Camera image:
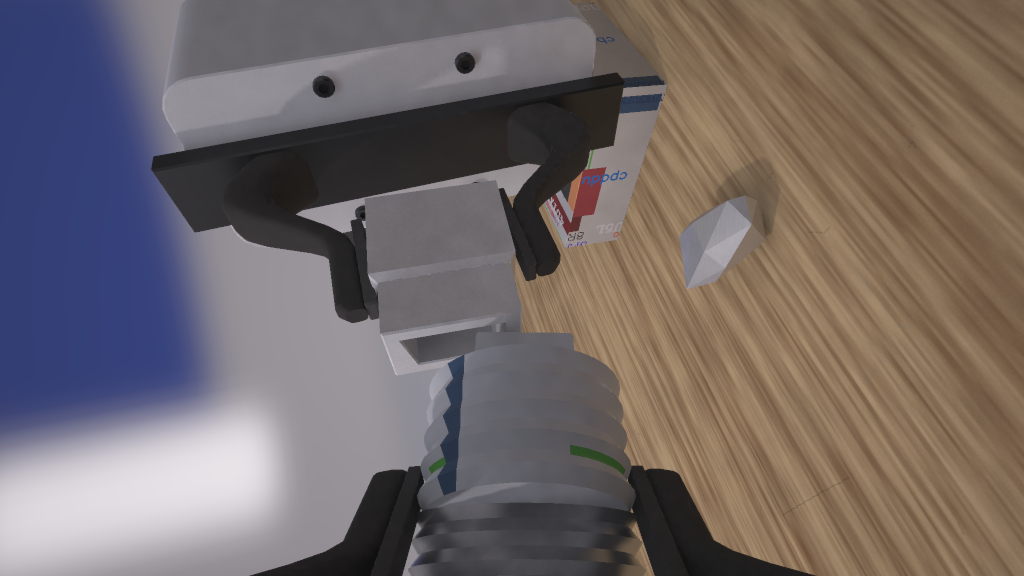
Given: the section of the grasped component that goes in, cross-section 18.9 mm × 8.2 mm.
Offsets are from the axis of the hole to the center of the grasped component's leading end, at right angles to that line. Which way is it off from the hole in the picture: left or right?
Right

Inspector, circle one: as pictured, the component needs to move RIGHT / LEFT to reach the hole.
Left

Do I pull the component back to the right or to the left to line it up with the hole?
left

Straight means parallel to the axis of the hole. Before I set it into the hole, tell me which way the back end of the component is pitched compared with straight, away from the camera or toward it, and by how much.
Toward the camera by 3°

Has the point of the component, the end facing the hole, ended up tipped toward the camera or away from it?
Away from it

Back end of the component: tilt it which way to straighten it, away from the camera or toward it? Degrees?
Away from the camera, 3°

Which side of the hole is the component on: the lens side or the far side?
the far side

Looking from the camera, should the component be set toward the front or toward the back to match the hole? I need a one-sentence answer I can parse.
It should be set toward the front.

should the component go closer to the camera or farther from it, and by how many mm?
closer to the camera, 1.3 mm

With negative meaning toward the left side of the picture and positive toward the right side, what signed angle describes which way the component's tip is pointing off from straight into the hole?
+11°

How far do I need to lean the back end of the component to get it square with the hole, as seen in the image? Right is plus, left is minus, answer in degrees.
11°

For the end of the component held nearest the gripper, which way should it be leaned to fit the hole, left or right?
right

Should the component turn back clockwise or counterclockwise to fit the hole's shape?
counterclockwise
